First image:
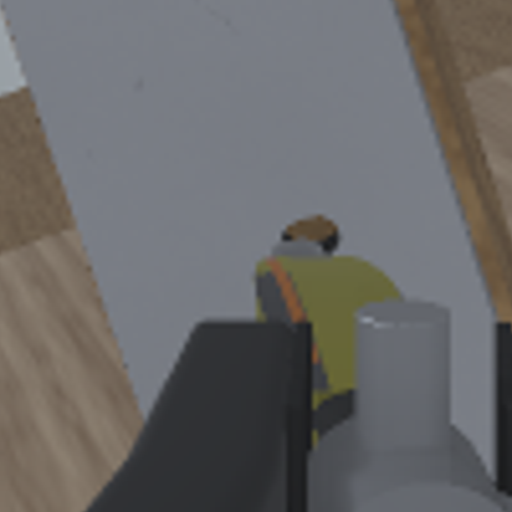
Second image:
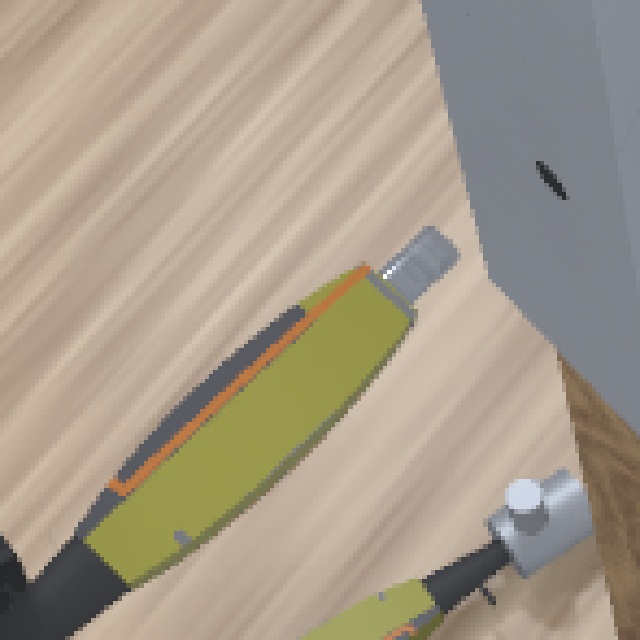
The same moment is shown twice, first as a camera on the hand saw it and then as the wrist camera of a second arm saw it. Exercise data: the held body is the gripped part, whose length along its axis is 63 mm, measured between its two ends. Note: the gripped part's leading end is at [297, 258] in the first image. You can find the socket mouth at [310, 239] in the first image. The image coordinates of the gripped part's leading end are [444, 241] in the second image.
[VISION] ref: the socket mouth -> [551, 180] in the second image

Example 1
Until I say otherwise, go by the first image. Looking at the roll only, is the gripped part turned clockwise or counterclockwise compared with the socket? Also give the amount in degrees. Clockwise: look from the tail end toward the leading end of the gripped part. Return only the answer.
Clockwise, 17°
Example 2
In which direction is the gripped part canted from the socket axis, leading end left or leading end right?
Left
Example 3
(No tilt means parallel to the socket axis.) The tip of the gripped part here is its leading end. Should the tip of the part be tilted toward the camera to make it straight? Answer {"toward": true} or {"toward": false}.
{"toward": true}
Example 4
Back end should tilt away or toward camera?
away
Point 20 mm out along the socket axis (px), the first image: [302, 319]
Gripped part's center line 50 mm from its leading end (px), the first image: [391, 481]
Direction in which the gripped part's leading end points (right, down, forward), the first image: [-0.10, -0.12, 0.99]
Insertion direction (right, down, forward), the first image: [0.04, -0.16, 0.99]
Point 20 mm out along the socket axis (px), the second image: [362, 314]
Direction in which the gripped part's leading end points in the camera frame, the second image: [0.65, -0.66, 0.38]
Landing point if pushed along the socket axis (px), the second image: [548, 168]
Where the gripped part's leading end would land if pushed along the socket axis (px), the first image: [302, 217]
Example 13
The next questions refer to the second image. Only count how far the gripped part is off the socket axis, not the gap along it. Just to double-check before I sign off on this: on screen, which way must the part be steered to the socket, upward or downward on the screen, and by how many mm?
Downward, 1.0 mm
